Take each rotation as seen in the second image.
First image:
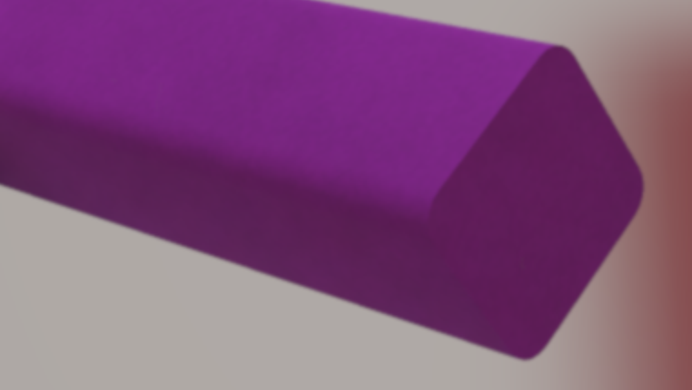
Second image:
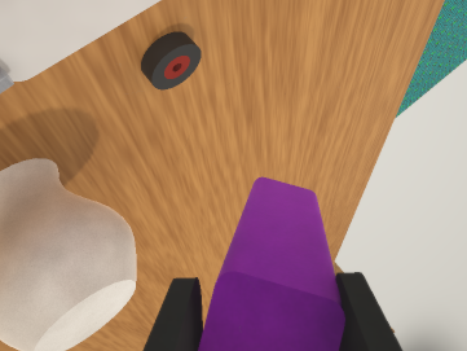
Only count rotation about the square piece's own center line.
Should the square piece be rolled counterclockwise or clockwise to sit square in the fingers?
Counterclockwise
